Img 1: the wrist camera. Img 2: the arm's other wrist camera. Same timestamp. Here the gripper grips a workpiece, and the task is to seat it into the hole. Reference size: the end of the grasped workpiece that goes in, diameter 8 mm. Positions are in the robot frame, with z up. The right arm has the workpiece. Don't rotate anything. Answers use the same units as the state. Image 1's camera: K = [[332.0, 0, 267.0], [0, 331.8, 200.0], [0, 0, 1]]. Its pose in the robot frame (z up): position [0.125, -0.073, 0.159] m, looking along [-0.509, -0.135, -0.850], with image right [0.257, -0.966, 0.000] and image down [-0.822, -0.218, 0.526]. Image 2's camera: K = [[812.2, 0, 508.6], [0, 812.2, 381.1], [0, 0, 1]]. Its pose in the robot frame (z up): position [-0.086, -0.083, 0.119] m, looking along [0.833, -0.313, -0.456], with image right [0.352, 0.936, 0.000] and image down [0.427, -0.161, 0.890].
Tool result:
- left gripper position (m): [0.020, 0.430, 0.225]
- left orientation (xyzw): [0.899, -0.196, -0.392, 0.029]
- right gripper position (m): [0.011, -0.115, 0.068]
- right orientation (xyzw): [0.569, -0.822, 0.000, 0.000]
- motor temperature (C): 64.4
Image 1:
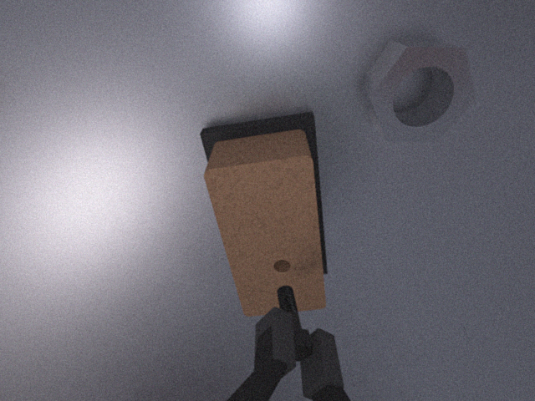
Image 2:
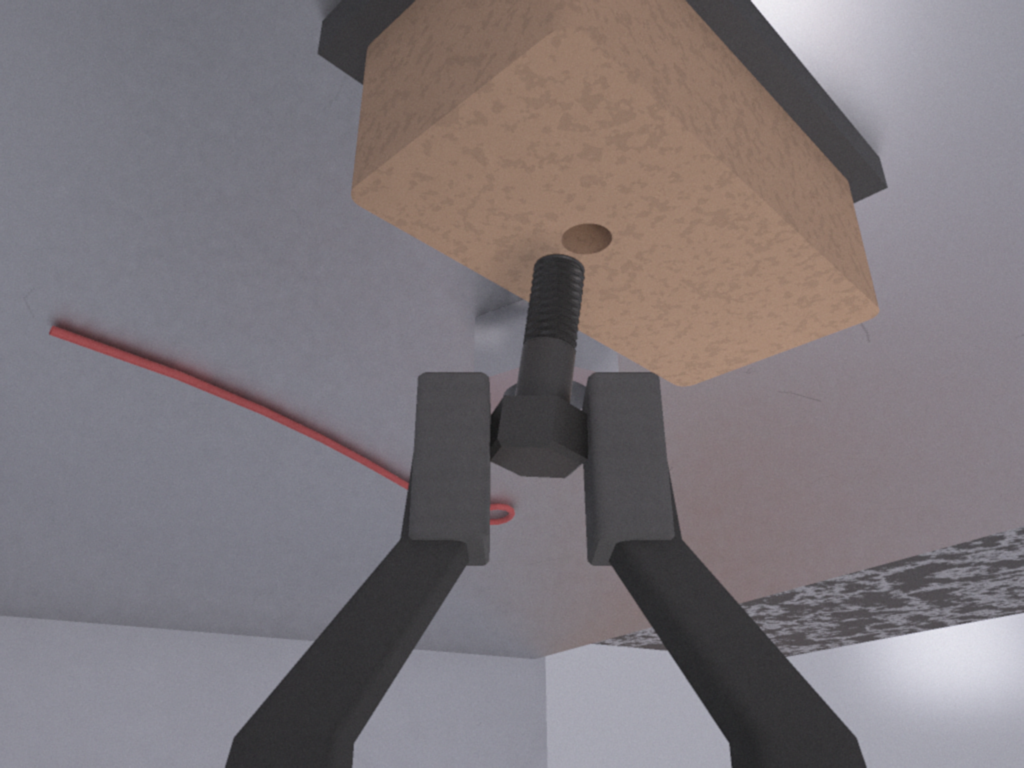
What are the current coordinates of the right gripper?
[0.011, -0.115, 0.068]
